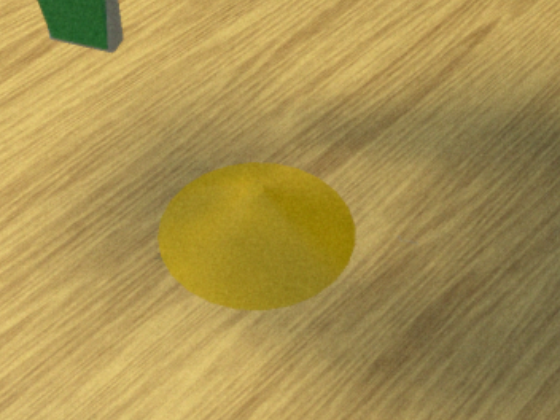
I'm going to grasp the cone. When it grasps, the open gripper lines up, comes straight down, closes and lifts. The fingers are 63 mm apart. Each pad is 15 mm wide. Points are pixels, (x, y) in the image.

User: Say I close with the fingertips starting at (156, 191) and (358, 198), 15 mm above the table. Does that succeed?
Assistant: No
